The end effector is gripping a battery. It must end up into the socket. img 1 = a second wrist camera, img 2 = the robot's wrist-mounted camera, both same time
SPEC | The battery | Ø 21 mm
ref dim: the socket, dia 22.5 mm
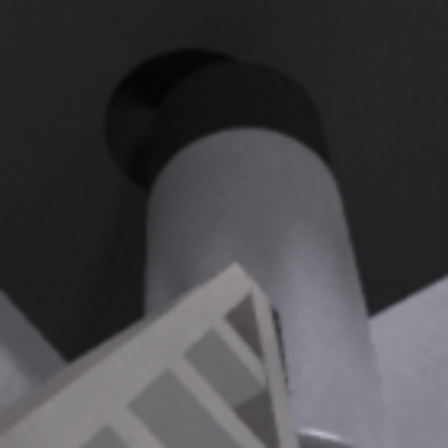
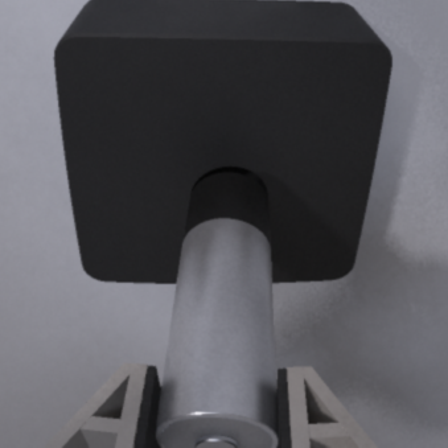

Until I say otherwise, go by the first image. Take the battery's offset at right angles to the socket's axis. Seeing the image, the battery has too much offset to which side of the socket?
The right

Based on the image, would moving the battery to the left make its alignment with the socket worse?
No

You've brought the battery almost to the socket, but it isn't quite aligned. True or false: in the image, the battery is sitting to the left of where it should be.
False

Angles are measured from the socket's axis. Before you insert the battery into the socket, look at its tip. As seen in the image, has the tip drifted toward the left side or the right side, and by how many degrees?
The right side, 2 degrees

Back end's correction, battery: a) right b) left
a

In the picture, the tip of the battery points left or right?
right

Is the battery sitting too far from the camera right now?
No

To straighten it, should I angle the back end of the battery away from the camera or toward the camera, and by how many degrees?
Away from the camera, 4 degrees

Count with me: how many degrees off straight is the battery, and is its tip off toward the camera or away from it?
4 degrees, away from the camera.
